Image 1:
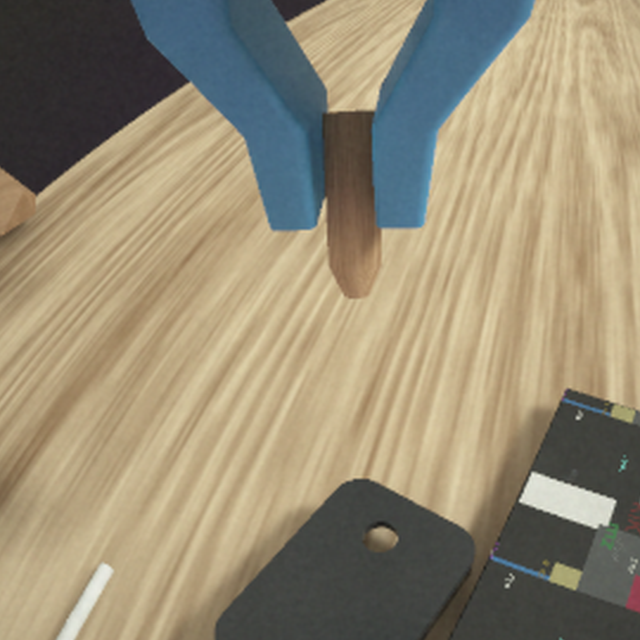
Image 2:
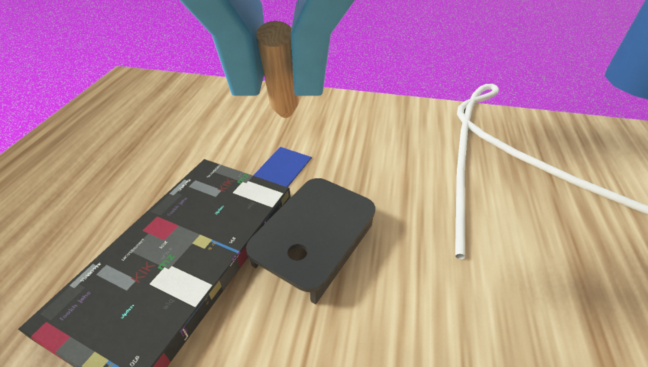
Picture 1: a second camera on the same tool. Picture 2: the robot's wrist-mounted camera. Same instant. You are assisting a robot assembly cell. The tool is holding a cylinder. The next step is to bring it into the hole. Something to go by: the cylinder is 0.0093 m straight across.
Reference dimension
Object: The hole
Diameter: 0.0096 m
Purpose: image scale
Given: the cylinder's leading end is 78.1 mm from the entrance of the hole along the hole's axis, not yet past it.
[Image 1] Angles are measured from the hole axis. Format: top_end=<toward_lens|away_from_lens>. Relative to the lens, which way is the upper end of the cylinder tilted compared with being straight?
top_end=away_from_lens
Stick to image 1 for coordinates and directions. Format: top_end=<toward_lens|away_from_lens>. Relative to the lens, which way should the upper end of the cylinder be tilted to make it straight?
top_end=toward_lens
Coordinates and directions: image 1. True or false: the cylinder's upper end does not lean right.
false
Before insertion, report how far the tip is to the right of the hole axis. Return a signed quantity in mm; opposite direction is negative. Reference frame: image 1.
0.0
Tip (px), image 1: [356, 294]
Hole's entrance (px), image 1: [380, 536]
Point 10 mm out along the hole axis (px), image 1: [377, 515]
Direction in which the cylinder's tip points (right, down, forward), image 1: [0.01, 0.91, 0.41]
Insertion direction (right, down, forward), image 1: [0.00, 0.72, 0.69]
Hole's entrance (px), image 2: [297, 252]
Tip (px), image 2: [285, 112]
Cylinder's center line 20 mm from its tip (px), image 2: [279, 68]
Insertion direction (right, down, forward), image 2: [0.00, 0.72, 0.69]
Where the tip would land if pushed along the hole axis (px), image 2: [297, 252]
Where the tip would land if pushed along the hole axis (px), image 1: [380, 536]
